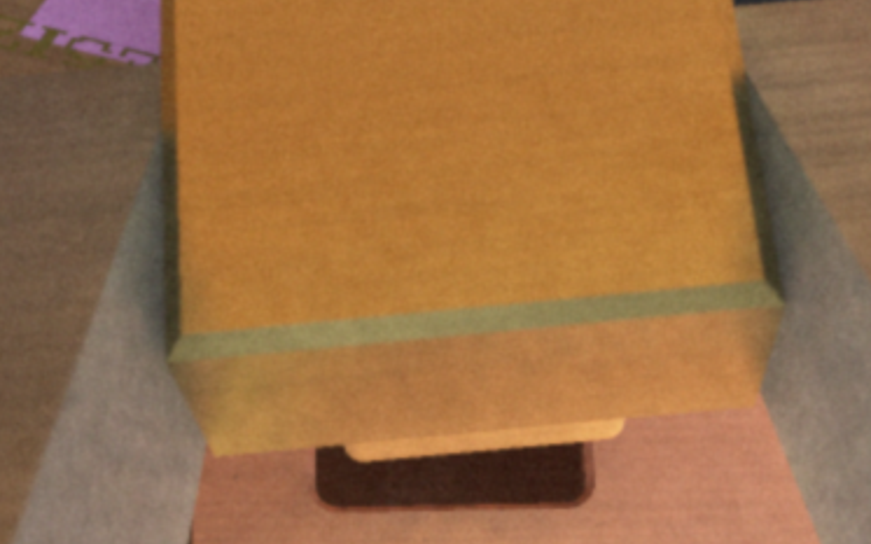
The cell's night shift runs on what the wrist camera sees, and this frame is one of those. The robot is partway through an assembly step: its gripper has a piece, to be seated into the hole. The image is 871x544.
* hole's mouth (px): (450, 448)
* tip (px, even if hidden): (480, 401)
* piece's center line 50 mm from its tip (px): (452, 98)
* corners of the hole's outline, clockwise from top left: (314, 397), (580, 394), (589, 500), (315, 505)
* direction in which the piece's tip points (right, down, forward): [0.06, 0.43, 0.90]
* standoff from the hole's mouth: 8 mm
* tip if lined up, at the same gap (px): (459, 413)
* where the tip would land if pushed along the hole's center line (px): (471, 437)
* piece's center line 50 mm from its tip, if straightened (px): (567, 84)
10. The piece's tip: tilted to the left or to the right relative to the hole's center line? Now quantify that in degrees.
right, 6.8°
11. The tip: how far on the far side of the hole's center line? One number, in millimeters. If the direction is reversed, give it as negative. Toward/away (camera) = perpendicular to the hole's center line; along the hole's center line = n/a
+1
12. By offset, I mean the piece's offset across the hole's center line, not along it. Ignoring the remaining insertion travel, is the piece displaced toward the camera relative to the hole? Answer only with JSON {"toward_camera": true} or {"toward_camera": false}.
{"toward_camera": false}
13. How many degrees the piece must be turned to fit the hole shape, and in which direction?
2.1° clockwise
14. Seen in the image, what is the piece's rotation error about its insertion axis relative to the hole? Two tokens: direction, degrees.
anticlockwise 2.1
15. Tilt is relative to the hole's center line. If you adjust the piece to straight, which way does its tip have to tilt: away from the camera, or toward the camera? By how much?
Toward the camera, 2.8 degrees
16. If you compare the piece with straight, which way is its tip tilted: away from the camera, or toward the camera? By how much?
Away from the camera, 2.8 degrees
